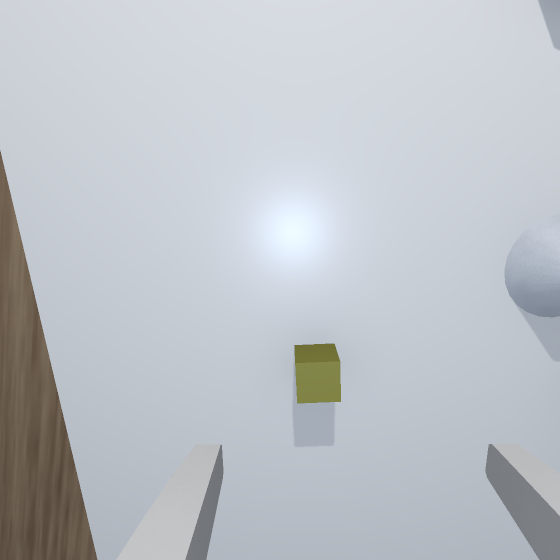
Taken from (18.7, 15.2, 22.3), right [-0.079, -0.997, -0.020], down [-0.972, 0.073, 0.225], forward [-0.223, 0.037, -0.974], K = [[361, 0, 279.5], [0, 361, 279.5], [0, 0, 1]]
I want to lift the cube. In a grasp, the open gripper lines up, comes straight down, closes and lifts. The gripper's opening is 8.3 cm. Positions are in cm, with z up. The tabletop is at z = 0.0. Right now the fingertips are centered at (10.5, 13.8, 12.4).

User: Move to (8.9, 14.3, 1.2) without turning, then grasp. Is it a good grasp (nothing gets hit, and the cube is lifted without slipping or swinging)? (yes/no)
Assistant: yes

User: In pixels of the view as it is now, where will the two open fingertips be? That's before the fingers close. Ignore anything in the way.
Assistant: (247, 353) and (379, 352)
